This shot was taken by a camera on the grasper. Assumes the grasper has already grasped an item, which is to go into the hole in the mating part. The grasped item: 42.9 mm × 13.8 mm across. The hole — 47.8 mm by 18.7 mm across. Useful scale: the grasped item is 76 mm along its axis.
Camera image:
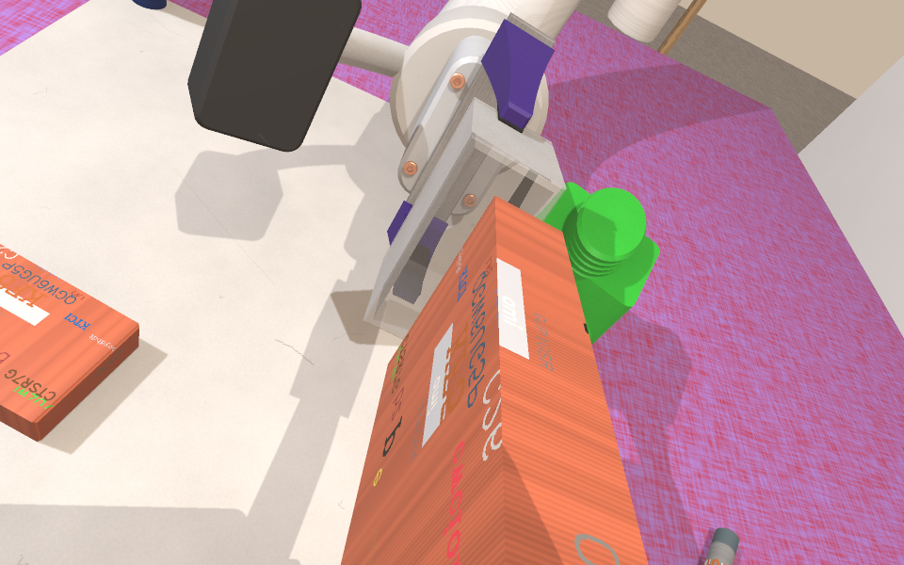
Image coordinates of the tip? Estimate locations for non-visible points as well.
[468, 300]
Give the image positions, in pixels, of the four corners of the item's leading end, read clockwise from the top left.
[496, 199], [554, 231], [445, 383], [394, 360]
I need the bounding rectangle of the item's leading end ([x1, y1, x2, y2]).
[394, 199, 554, 383]
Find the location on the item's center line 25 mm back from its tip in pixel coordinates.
[463, 387]
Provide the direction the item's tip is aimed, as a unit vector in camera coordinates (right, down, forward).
[0.05, -0.51, 0.86]
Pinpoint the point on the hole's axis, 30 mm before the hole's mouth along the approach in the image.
[448, 342]
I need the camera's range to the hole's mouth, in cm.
12.6 cm
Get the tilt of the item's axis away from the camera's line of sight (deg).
32.7
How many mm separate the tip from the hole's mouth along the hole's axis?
18 mm
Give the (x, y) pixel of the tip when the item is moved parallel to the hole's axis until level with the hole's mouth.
[470, 257]
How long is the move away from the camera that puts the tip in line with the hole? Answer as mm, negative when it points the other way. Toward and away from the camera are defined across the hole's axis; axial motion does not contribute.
1
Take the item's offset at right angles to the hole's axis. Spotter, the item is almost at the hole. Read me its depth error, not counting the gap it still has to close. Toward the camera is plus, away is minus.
+1 mm
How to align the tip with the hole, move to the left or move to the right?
left
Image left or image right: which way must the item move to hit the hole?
Image left
